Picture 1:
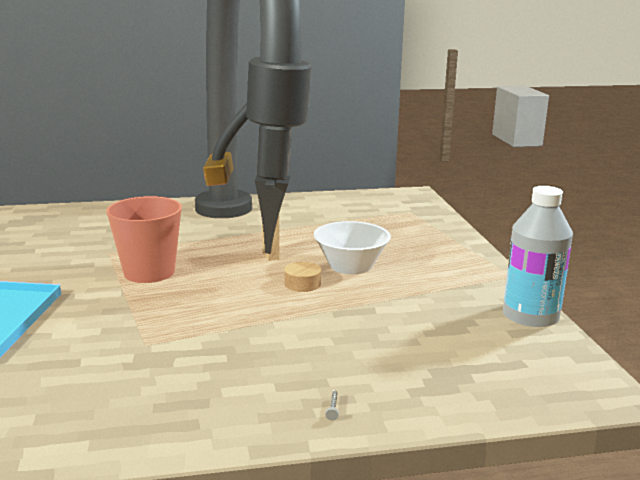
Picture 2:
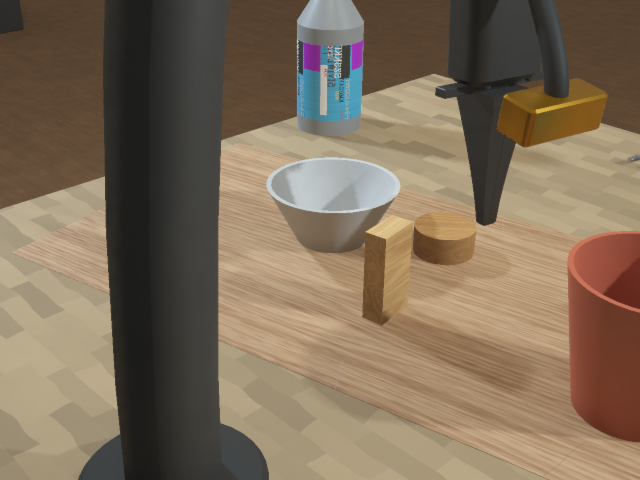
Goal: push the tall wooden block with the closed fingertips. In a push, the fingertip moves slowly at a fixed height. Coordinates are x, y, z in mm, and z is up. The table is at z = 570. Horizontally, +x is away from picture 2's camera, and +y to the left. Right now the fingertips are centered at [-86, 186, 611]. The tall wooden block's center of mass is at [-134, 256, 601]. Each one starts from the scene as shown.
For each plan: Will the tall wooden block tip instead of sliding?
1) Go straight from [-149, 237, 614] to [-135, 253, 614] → Yes
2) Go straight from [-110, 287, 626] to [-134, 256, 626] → Yes
